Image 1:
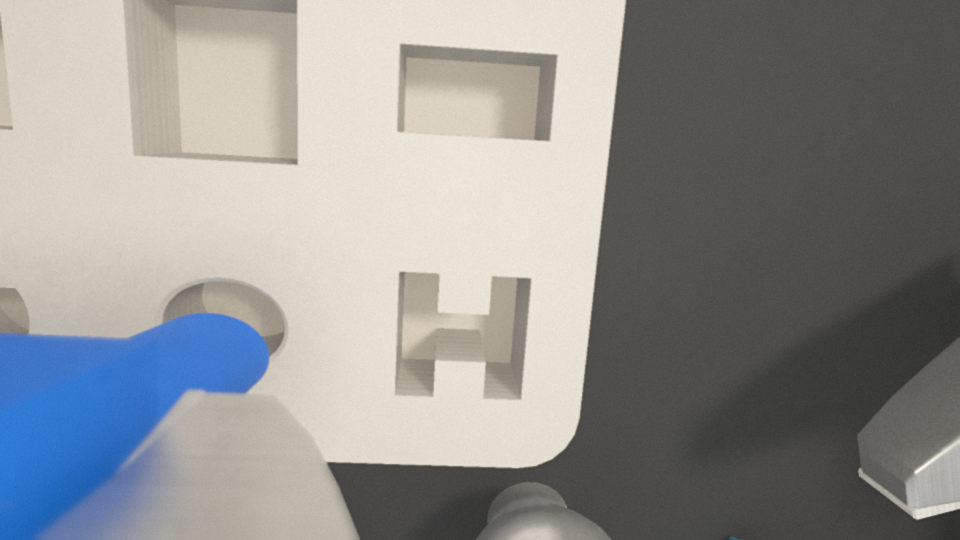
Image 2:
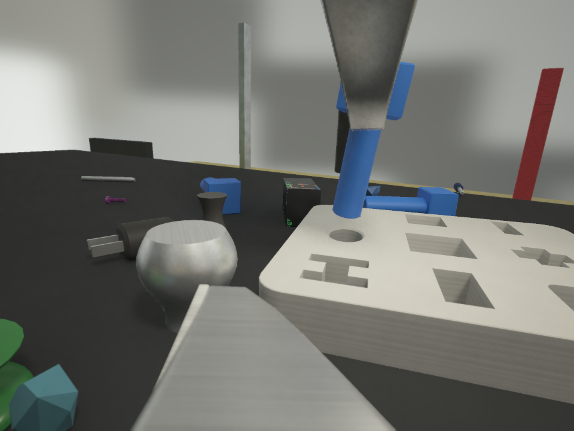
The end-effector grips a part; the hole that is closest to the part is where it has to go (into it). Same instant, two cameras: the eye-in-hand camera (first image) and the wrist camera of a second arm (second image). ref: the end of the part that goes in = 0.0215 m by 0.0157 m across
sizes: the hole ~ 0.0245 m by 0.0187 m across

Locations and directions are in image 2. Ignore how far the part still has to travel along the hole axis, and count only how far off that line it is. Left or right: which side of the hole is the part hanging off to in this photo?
left

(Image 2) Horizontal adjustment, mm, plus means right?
0.9 mm

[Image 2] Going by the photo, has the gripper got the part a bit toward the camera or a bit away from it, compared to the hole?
A bit toward the camera, 2.5 mm.

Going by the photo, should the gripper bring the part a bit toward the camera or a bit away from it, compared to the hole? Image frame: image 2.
A bit away from the camera, 2.5 mm.

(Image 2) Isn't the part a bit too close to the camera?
Yes

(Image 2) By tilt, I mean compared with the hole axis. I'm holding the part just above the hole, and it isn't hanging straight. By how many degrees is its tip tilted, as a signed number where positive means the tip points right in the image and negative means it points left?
-7°

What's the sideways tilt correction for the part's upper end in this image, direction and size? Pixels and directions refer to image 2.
Left, 7°

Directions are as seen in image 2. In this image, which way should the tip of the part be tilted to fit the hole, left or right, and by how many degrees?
Right, 7 degrees
